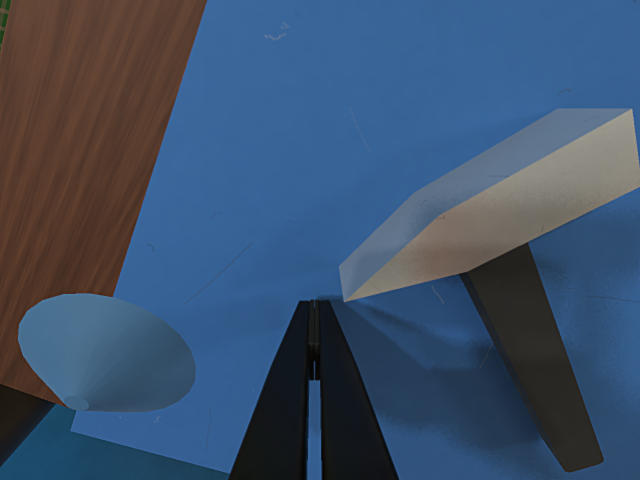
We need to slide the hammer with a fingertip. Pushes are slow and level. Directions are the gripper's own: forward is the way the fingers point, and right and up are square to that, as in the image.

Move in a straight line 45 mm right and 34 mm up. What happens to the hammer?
It slides, and turns clockwise by about 20° (seen from above).

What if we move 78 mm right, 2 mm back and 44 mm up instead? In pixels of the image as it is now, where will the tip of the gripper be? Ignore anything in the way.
[551, 213]

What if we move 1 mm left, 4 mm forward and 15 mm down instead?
[312, 335]

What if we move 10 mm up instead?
[314, 296]

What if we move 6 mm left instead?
[298, 316]
